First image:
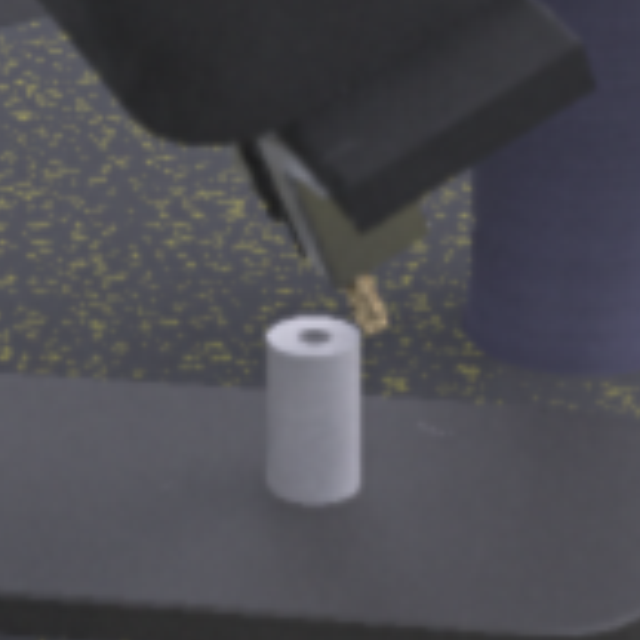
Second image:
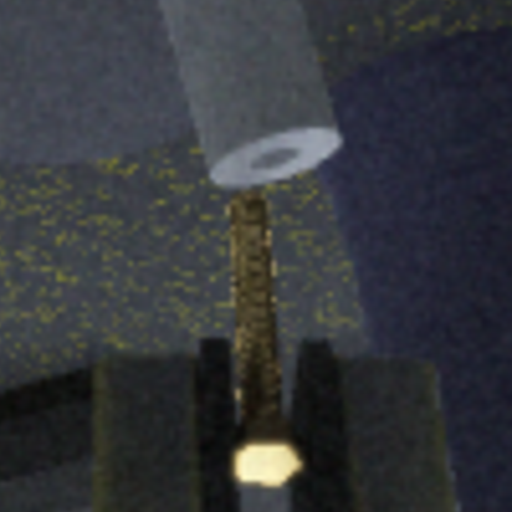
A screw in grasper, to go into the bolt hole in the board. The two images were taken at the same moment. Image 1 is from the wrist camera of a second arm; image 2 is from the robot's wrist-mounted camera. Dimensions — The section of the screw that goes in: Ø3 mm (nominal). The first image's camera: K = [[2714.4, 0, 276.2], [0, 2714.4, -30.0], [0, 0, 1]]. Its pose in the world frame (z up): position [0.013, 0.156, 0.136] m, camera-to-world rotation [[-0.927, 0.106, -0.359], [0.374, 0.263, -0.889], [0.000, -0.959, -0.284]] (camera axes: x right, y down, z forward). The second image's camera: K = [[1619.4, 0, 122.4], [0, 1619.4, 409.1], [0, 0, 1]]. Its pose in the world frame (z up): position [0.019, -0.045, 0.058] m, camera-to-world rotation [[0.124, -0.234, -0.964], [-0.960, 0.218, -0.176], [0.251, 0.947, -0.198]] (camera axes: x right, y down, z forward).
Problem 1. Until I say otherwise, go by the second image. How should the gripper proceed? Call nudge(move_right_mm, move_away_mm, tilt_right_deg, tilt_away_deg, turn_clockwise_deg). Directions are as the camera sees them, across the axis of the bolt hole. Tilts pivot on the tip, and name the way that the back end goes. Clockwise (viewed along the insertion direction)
nudge(2.8, -5.7, 8, 29, 0)
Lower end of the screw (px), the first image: [373, 323]
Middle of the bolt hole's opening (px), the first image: [314, 336]
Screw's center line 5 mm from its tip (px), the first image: [361, 292]
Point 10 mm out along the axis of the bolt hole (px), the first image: [314, 245]
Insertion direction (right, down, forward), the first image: [0.00, 0.96, 0.28]
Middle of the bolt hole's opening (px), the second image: [275, 158]
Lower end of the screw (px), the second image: [248, 203]
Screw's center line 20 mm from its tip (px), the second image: [262, 414]
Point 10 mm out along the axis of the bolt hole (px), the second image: [314, 290]
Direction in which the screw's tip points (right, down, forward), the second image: [0.00, -0.78, 0.62]
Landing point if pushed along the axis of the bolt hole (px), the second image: [245, 193]
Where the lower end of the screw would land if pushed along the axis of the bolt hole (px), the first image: [373, 330]
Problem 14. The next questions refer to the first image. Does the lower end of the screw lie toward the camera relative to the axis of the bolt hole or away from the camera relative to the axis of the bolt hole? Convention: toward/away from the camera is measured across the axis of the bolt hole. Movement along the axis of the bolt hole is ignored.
Away
